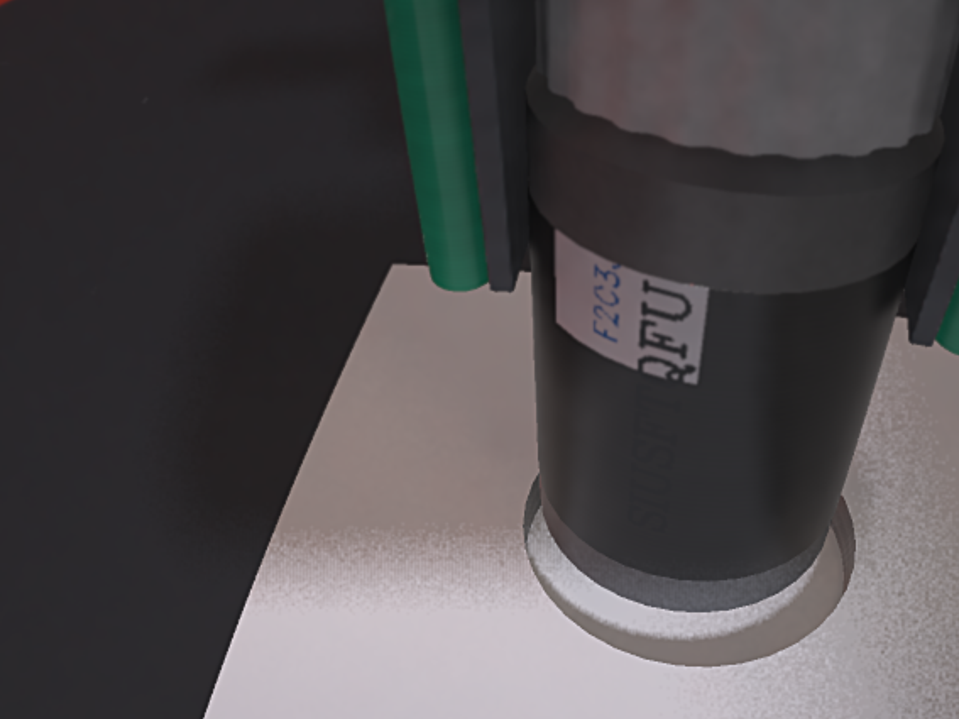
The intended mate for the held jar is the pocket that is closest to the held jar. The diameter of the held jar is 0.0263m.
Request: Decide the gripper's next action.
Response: It's lined up and straight, so guide it straight in.

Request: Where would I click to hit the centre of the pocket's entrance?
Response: (691, 522)

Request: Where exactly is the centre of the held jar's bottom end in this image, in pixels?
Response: (685, 505)

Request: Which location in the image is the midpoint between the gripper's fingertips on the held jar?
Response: (718, 254)

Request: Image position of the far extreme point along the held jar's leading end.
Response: (697, 422)

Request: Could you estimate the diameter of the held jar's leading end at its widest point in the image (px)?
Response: 242

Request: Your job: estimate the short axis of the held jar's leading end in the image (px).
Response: 183

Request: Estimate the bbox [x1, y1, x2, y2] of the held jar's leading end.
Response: [563, 420, 803, 606]

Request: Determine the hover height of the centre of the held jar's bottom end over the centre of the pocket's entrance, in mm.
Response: 1.6

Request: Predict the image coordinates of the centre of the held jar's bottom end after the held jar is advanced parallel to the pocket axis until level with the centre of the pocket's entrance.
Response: (683, 517)

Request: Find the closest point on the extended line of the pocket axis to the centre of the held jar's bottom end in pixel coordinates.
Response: (693, 511)
